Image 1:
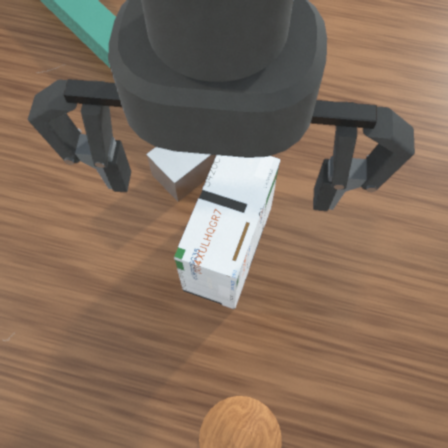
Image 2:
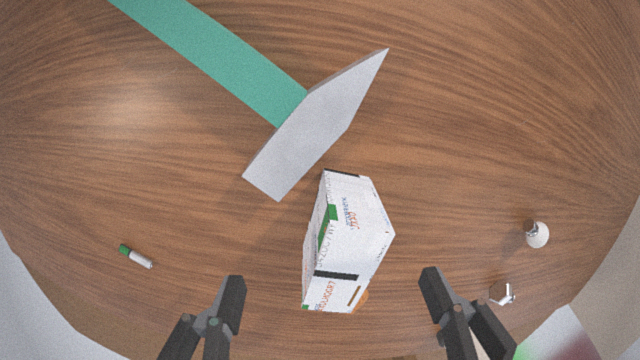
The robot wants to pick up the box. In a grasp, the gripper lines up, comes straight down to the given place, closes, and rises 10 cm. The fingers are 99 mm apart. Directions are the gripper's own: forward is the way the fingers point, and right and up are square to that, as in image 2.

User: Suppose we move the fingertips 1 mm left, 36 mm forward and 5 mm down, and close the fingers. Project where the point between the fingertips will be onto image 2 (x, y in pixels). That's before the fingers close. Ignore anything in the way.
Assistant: (329, 246)

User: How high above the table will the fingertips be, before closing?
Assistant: 38 mm

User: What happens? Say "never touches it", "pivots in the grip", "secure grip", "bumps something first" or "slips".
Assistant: secure grip
